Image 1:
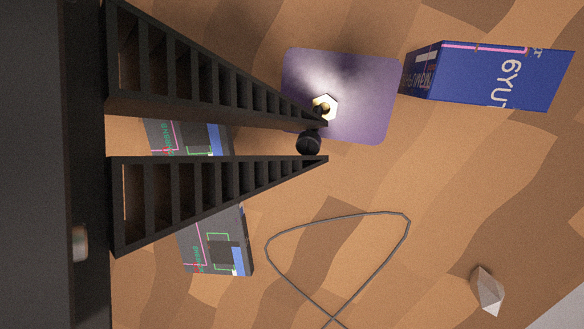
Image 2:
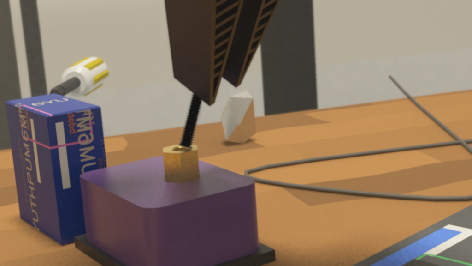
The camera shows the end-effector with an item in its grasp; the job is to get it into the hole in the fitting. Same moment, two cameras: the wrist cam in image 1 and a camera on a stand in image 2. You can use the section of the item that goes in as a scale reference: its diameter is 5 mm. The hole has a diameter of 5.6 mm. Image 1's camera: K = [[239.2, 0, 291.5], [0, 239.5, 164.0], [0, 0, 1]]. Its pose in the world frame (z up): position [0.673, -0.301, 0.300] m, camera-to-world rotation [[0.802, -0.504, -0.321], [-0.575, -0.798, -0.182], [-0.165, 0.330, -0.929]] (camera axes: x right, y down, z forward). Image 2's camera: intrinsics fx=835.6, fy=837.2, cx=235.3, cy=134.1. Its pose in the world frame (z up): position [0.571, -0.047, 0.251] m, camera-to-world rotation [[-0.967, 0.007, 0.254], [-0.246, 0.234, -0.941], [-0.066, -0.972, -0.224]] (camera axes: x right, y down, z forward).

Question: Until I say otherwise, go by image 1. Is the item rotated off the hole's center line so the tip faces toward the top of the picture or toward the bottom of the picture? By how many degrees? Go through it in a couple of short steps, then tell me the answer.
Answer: Tip at [318, 109]
30 mm back along its center line: [308, 145]
If it were straight, that would be at [312, 119]
The difference has a component of 27.9 px toward the bottom of the picture
At about 2.68 px/mm, that's 27.9 / 2.68 = 10.4 mm
Its rear end leans asin(10.4 / 30) = 20° that way, so its tip points toward the top of the picture
Answer: 20° up

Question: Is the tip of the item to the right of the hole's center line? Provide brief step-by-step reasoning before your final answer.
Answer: Tip at [318, 109], hole at [323, 108]
Gap along the axis ≈ 0.9 mm
Pushed straight in, it lands at [318, 109]
Its miss has a component of 5.6 px to the left
Scale that way ≈ 2.11 px/mm
Offset = 5.6 / 2.11 = 2.7 mm
Answer: No
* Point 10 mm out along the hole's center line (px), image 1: [323, 111]
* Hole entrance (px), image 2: [180, 148]
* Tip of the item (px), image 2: [185, 146]
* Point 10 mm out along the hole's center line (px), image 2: [177, 120]
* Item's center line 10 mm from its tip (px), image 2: [192, 118]
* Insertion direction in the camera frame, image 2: [0.07, 0.97, 0.22]
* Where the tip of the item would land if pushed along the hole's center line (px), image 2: [185, 149]
